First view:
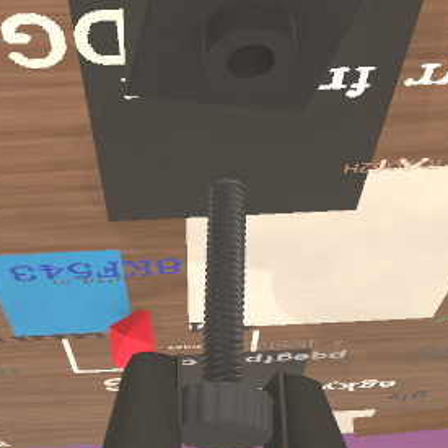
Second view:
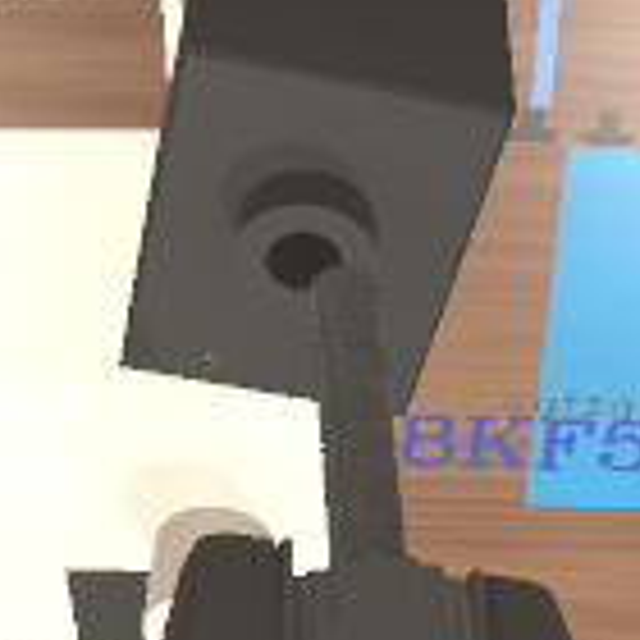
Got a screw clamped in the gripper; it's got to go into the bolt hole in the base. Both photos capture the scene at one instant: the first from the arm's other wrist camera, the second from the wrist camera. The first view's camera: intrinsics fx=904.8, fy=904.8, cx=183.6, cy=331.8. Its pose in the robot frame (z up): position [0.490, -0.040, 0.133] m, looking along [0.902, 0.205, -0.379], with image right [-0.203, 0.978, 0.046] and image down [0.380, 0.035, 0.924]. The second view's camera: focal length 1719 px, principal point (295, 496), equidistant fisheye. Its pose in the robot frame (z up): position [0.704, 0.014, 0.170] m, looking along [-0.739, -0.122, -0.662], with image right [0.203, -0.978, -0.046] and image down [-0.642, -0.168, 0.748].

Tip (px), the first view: (227, 188)
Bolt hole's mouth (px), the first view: (250, 61)
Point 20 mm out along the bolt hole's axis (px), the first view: (261, 175)
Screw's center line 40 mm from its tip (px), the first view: (220, 435)
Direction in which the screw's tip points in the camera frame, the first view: [0.04, -0.91, 0.40]
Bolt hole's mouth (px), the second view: (303, 261)
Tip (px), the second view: (343, 287)
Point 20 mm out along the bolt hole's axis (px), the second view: (294, 408)
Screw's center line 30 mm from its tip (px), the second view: (368, 563)
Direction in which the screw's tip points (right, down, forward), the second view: [-0.04, -0.77, 0.64]
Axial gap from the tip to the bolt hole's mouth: 15 mm
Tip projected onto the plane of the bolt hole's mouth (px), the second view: (347, 177)
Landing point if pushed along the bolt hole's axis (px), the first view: (221, 105)
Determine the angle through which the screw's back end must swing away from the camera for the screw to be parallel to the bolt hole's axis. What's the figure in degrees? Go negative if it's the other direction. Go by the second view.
-1.4
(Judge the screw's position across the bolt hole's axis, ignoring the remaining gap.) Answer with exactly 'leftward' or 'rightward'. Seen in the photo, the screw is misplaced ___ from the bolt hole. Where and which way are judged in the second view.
rightward
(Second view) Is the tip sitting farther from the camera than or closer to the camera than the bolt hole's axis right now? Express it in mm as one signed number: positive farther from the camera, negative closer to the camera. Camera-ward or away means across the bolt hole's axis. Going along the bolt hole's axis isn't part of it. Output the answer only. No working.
-11
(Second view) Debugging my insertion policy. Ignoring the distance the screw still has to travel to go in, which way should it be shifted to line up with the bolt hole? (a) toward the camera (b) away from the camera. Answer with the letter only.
b
